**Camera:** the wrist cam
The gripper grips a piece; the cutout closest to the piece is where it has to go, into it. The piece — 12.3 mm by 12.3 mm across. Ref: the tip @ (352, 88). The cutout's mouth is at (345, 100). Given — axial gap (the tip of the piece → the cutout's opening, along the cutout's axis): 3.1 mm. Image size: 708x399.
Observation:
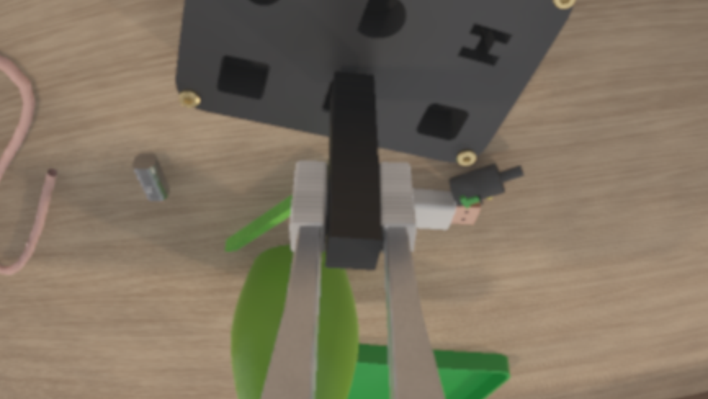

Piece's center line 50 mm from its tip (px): (353, 216)
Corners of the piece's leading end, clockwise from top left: (334, 71), (375, 74), (369, 106), (330, 102)
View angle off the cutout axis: 41.5°
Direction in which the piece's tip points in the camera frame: [-0.01, -0.72, 0.69]
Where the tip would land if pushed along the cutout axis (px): (352, 82)

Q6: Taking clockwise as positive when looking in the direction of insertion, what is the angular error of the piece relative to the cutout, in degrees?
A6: -9.7°

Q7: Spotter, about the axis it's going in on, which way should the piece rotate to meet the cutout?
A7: Clockwise

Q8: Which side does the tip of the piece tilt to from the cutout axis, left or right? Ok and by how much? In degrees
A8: Left, 0.4°

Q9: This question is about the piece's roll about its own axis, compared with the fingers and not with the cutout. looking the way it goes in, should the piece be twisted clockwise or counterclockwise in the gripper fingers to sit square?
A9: counterclockwise

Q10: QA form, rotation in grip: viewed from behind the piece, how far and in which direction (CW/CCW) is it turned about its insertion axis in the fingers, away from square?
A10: 6.1° CW

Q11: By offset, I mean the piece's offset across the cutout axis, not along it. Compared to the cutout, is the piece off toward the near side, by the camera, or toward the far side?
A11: Toward the near side, 7 mm.

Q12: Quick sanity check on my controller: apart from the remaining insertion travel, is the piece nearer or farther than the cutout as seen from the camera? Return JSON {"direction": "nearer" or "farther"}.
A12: {"direction": "nearer"}
